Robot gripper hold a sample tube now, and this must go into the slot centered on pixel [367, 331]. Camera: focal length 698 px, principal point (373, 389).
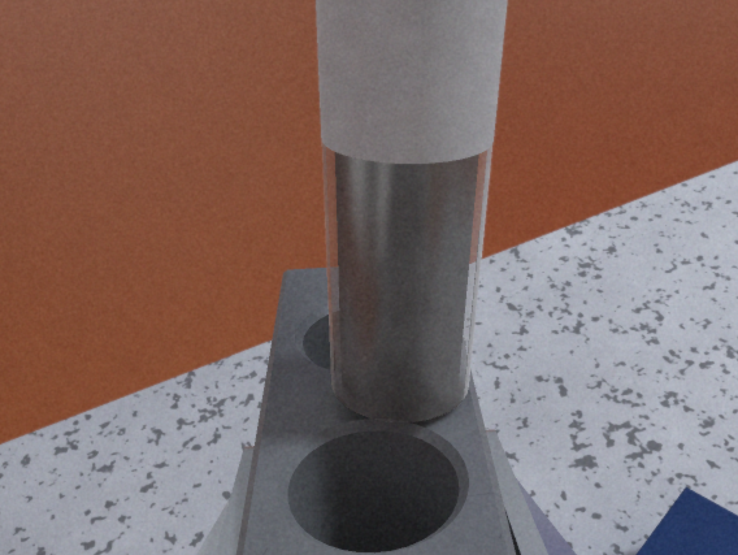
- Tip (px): (399, 385)
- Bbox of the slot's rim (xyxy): [302, 299, 432, 369]
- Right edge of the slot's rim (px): (432, 328)
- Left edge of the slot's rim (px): (302, 335)
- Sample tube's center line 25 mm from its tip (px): (403, 251)
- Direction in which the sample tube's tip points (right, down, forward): [0.00, 0.82, 0.58]
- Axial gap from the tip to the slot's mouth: 0.8 mm
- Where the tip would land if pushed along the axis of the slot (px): (399, 388)
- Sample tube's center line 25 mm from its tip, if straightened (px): (395, 252)
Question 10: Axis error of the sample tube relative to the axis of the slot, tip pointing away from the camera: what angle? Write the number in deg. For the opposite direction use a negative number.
-1
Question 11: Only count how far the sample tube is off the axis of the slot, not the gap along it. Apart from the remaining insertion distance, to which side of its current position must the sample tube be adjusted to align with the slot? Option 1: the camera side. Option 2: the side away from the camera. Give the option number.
2
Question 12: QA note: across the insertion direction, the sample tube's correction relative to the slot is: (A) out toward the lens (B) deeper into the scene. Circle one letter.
B
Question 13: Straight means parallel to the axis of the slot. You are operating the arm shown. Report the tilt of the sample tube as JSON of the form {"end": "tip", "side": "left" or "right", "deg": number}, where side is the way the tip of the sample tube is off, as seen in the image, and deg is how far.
{"end": "tip", "side": "left", "deg": 3}
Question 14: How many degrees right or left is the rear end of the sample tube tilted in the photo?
3° right.
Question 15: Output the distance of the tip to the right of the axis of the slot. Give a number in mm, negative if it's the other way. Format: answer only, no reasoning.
+5.5
